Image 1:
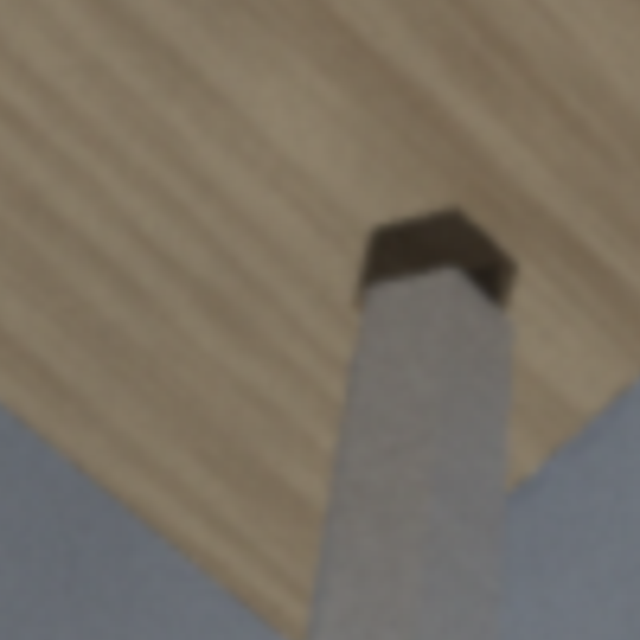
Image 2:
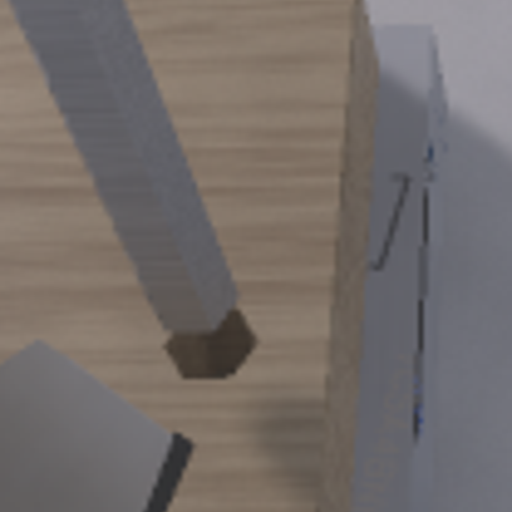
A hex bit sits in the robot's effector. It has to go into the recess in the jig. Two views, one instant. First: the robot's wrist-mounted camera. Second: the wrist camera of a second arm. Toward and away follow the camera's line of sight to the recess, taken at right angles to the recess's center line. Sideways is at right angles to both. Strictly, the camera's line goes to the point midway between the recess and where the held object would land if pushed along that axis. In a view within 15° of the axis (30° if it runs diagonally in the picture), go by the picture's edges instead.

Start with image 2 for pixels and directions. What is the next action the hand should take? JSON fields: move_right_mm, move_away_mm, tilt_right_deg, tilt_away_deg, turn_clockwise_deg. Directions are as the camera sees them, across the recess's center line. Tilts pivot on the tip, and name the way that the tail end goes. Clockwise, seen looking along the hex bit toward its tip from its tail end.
{"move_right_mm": -0.1, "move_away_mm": -0.1, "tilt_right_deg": 0, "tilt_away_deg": 0, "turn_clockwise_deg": 0}
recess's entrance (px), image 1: [435, 285]
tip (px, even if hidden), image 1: [432, 339]
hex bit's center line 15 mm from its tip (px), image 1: [418, 467]
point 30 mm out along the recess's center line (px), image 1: [411, 541]
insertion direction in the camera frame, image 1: [0.05, -0.57, 0.82]
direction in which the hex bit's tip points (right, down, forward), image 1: [0.05, -0.57, 0.82]
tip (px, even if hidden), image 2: [195, 302]
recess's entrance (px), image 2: [211, 343]
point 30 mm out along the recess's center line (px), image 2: [133, 157]
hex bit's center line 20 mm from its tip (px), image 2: [141, 177]
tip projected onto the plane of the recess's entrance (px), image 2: [212, 342]
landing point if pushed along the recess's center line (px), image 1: [437, 285]
